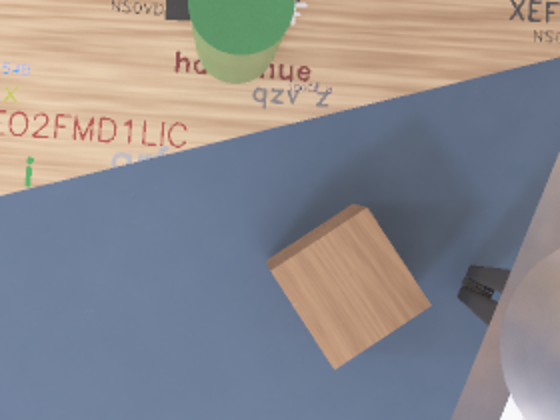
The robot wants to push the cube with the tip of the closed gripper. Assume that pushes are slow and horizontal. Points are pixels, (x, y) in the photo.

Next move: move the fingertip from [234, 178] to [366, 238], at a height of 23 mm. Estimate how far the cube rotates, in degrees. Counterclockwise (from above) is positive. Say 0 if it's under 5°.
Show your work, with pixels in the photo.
In the photo, it goes mostly right.
The center of mass is at [344, 282].
The push's line passes above the center of mass.
Pushing right, above the center of mass, turns it clockwise.
Answer: -29
